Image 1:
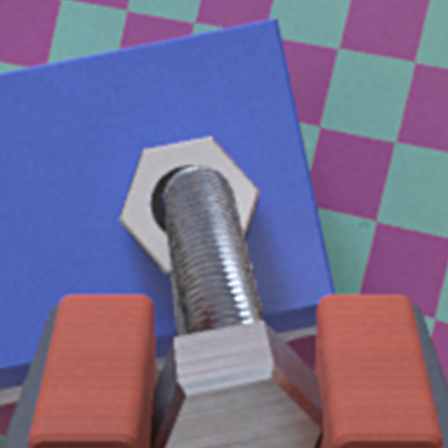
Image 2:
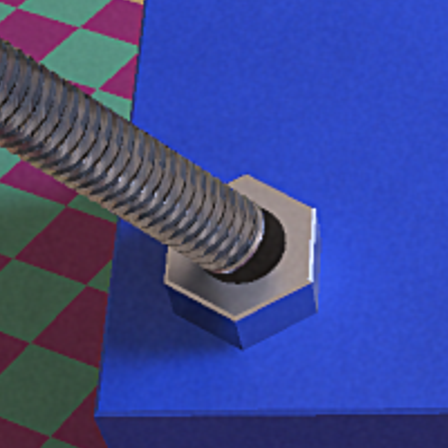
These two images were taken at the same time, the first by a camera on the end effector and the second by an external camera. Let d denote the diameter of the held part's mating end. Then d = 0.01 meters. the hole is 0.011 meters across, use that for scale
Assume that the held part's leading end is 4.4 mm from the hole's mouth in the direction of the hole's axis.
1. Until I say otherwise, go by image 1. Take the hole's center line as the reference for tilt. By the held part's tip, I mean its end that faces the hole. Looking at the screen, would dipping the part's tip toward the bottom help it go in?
Yes
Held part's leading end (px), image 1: (198, 197)
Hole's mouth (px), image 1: (188, 203)
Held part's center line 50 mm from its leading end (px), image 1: (230, 383)
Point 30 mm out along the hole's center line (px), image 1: (179, 158)
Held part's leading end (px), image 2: (234, 237)
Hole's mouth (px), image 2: (240, 243)
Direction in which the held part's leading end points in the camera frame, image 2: [0.50, 0.46, 0.73]
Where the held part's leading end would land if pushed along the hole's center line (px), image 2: (238, 254)
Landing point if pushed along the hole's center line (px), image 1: (199, 203)
